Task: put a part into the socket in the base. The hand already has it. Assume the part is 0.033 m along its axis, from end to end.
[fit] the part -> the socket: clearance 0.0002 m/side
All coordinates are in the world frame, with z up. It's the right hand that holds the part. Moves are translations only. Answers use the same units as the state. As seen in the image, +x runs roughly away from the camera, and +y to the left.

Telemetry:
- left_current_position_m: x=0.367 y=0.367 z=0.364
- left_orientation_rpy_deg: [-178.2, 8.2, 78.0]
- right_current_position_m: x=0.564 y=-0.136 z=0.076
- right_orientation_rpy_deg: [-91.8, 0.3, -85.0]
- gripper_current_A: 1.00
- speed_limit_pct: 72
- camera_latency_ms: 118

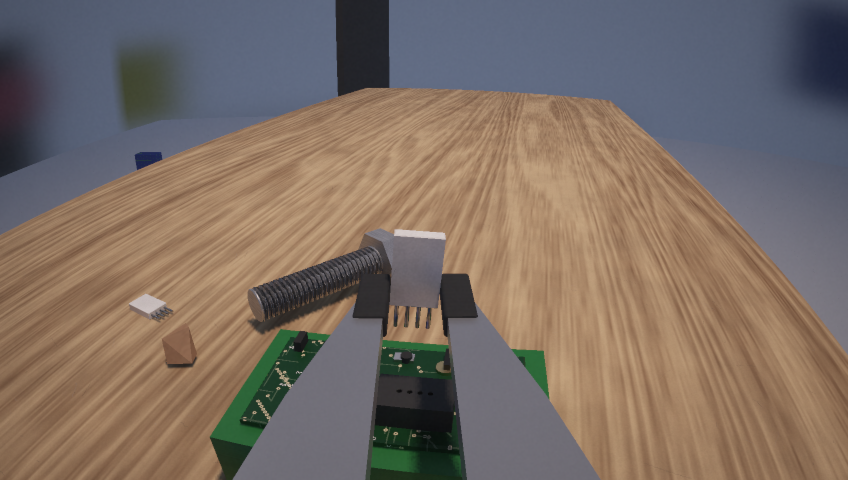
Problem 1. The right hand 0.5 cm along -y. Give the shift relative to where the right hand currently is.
x=0.000 y=-0.005 z=0.000
